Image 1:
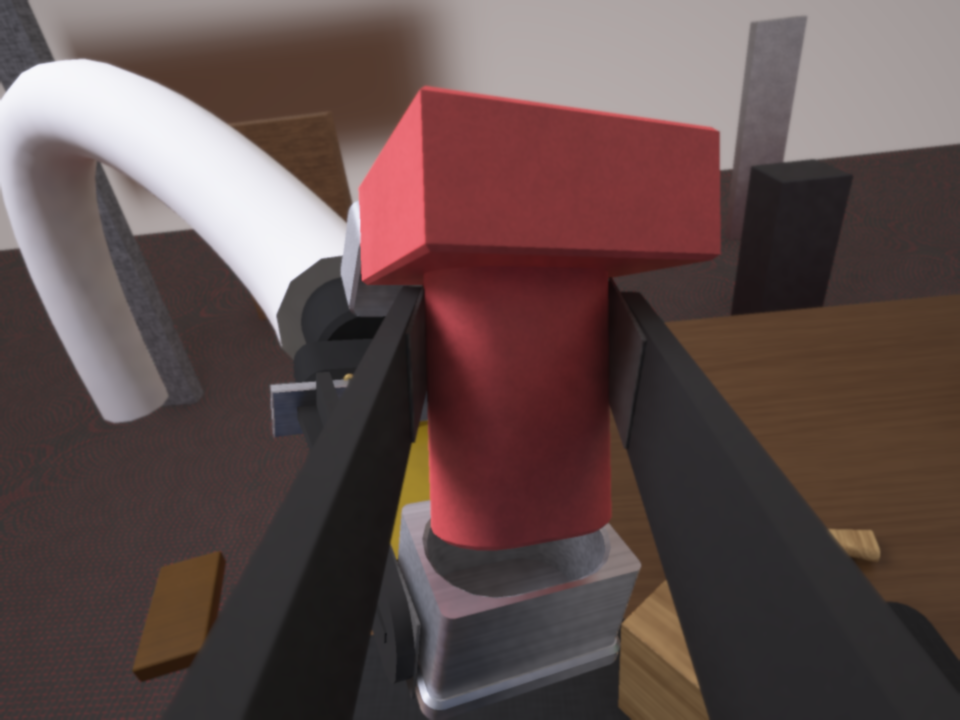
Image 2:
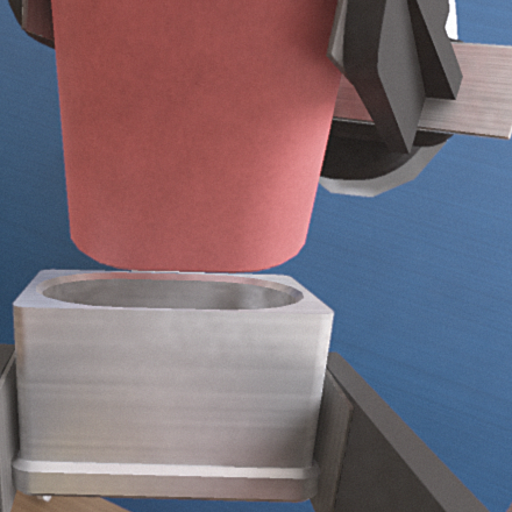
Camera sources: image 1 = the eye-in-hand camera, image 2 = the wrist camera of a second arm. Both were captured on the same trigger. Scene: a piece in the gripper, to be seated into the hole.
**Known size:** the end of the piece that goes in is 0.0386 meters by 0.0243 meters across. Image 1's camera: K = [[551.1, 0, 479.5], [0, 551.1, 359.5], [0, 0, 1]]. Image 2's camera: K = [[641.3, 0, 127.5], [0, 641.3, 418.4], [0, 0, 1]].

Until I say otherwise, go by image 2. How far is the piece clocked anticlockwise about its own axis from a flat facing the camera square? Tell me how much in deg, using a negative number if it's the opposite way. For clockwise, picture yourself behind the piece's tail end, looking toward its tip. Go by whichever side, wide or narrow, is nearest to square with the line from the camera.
3

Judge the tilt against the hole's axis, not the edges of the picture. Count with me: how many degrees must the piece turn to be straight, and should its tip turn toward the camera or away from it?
25 degrees, toward the camera.

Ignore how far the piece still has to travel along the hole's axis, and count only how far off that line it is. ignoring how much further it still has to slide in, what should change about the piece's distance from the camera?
make it closer

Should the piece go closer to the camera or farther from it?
Closer

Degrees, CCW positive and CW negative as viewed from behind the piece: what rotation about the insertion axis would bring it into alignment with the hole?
2°

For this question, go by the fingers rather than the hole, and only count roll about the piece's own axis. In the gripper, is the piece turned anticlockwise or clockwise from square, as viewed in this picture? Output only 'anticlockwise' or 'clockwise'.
anticlockwise

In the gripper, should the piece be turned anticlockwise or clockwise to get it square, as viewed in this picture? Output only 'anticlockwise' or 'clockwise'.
clockwise

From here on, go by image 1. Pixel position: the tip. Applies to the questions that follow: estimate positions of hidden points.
x=522, y=524

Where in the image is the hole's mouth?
x=518, y=536

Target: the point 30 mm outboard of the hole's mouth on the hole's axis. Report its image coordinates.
x=541, y=424

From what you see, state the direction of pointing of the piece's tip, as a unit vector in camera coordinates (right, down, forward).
[0.03, 1.00, 0.05]

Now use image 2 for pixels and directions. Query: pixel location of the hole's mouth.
x=168, y=288

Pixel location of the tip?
x=186, y=233

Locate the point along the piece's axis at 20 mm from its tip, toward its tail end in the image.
x=194, y=109

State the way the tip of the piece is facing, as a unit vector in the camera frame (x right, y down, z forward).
[0.01, 0.68, 0.74]

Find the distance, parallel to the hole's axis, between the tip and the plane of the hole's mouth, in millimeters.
8.3 mm

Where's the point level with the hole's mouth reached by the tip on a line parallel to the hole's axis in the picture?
x=183, y=284

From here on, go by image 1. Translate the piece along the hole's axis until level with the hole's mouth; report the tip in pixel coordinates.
x=516, y=553
